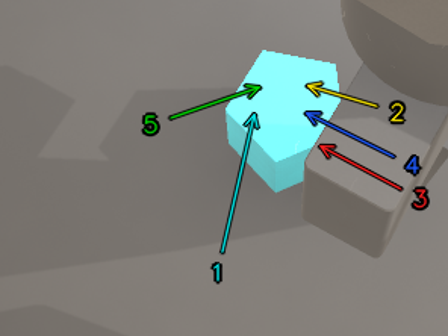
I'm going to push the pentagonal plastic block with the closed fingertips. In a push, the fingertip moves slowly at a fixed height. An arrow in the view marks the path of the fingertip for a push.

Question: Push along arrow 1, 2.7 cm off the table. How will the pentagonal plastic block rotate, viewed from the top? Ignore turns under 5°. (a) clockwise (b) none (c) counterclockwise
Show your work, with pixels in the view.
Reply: The push goes from [222, 252] to [254, 114].
In the view, it goes mostly up.
The center of mass is at [288, 120]. Projected to the push's height, it's at [288, 111].
The push's line passes left of the center of mass.
Pushing up, left of the center of mass, turns it clockwise.
Answer: a
